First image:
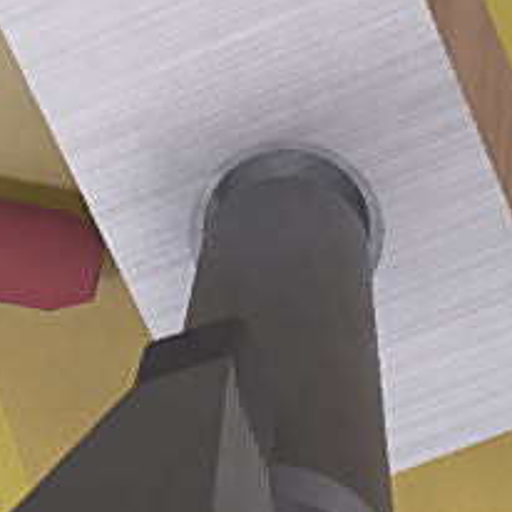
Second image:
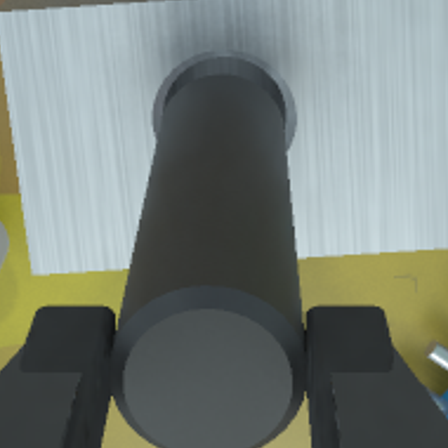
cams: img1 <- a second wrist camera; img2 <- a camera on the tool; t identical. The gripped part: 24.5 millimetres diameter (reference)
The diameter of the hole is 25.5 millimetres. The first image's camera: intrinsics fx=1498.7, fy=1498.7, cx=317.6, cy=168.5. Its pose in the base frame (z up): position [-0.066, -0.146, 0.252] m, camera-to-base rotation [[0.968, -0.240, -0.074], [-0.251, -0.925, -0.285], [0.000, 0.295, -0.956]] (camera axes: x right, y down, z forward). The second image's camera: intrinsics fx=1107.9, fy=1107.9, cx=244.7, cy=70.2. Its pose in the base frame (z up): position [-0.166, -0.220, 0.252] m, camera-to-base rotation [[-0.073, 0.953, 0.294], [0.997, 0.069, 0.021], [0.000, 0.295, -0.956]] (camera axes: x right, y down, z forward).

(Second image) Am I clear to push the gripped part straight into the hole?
Yes. It's lined up and straight, so slide it straight in.
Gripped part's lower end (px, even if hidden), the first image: (285, 252)
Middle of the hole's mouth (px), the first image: (286, 234)
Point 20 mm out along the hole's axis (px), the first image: (283, 283)
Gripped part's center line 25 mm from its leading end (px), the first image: (281, 319)
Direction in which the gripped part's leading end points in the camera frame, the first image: [0.00, -0.29, 0.96]
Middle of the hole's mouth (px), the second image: (224, 119)
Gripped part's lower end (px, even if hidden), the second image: (222, 130)
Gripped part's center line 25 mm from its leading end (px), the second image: (219, 179)
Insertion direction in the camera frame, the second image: [0.00, -0.29, 0.96]
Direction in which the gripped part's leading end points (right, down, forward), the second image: [0.00, -0.29, 0.96]
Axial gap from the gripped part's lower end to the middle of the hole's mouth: 6.9 mm
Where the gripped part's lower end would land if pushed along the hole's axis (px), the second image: (223, 118)
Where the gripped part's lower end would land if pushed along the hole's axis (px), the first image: (286, 236)
